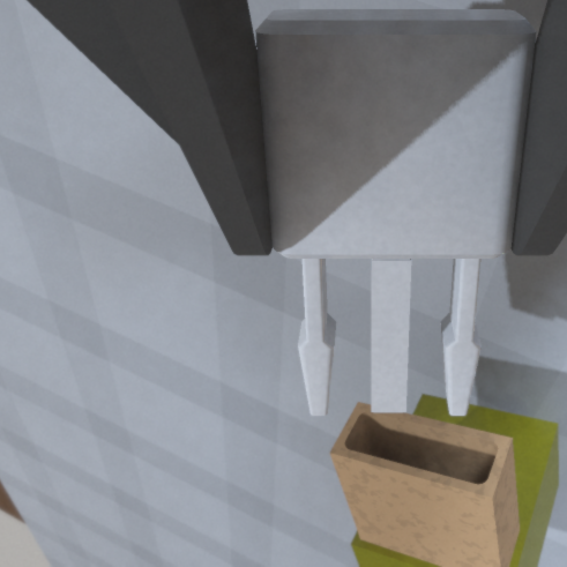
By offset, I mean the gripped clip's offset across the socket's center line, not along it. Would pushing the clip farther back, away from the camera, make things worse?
No
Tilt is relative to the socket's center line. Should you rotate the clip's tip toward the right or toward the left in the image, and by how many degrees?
Toward the right, 12°
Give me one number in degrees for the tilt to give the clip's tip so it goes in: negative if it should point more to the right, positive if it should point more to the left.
-12°
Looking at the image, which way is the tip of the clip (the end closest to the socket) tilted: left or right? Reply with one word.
left
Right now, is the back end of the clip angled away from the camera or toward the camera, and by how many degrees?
Away from the camera, 8 degrees
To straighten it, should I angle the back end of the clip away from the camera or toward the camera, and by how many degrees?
Toward the camera, 8 degrees
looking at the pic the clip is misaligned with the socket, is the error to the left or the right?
to the left
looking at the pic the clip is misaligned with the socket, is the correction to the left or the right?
to the right
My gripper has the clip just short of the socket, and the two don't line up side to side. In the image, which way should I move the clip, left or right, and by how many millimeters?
Right, 2.6 mm
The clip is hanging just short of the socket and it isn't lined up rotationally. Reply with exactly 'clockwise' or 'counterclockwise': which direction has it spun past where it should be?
counterclockwise
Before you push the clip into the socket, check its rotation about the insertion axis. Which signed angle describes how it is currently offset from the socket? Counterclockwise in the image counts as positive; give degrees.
+25°
